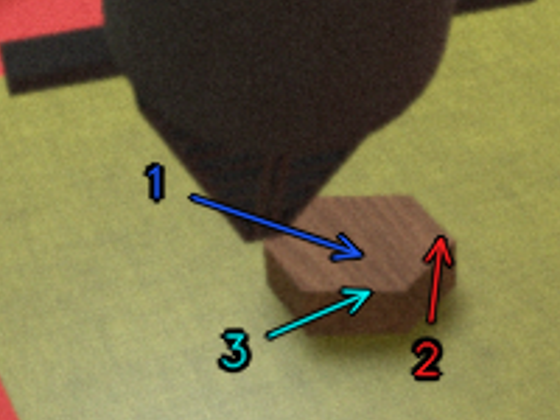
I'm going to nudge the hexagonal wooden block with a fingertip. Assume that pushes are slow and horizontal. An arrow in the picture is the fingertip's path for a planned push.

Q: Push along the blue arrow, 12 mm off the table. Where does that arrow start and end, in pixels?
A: From [192, 197] to [358, 254]

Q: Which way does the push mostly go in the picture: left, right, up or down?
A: right

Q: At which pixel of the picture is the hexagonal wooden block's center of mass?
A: [360, 263]

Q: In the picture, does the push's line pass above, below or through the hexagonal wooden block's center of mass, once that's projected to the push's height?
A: Through it

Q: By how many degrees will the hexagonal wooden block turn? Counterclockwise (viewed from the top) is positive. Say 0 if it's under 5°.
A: 0
